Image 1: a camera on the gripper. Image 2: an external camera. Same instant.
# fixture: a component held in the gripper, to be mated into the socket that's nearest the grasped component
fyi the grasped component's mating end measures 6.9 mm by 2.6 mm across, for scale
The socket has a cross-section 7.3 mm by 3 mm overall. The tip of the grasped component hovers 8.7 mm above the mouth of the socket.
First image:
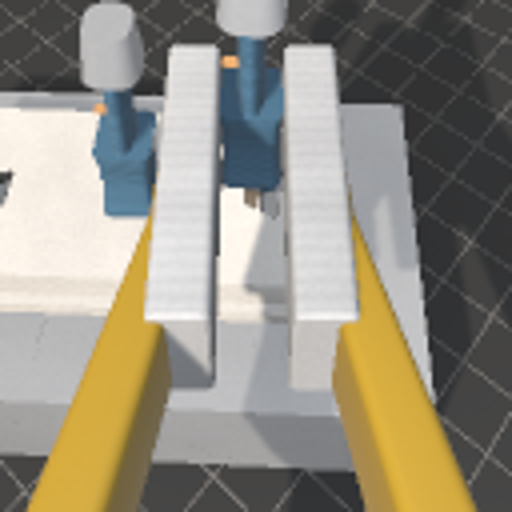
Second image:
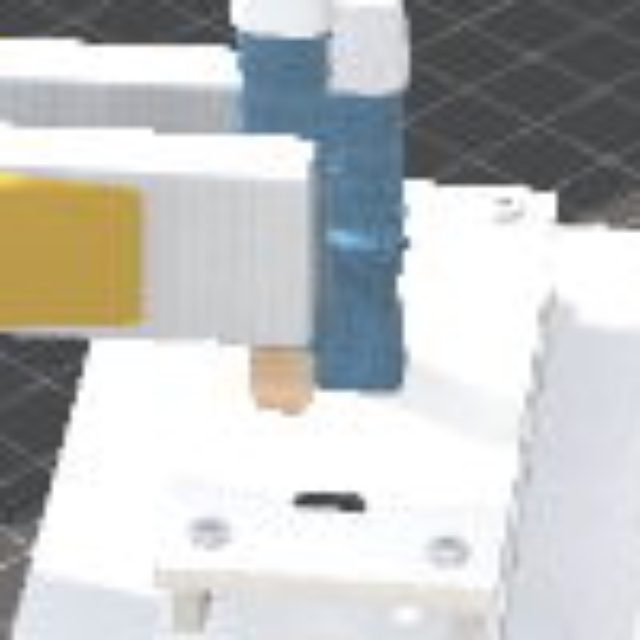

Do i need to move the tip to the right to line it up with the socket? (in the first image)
yes
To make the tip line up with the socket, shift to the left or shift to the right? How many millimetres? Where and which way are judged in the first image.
right, 3 mm
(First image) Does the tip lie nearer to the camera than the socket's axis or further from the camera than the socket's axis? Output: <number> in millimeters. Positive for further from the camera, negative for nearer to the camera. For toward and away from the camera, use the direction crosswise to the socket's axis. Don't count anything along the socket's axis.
-5
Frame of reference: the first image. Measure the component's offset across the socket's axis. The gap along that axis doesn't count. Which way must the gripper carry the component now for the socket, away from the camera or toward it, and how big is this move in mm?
Away from the camera, 5 mm.
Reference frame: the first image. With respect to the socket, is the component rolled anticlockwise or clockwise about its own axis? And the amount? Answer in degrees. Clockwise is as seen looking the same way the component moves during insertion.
clockwise, 3°
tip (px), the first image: (252, 197)
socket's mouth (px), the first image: (269, 198)
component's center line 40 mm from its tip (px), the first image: (252, 44)
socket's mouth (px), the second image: (330, 499)
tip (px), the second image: (281, 409)
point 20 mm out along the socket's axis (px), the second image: (331, 336)
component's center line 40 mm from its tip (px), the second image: (283, 76)
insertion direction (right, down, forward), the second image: [0.00, 0.93, 0.36]
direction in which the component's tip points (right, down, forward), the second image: [0.00, 0.93, 0.36]
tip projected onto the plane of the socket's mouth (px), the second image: (281, 480)
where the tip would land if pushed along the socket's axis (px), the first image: (252, 224)
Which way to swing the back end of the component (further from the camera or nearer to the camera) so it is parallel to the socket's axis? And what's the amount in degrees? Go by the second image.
0°
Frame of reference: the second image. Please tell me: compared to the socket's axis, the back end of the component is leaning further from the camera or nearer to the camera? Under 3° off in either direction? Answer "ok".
ok
